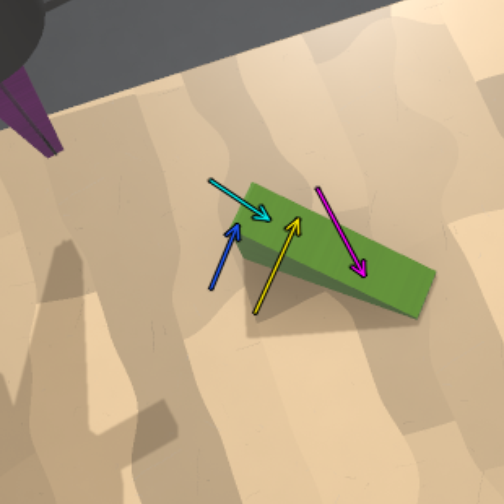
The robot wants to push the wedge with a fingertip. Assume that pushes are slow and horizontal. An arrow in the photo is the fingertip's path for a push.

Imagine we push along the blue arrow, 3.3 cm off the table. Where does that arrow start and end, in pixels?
From [211, 288] to [237, 225]

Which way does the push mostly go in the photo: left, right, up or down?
up

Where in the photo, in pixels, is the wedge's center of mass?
[311, 247]

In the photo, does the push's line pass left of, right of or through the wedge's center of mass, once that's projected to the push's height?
Left of it

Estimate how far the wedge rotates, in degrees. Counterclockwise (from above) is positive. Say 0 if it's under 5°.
-12
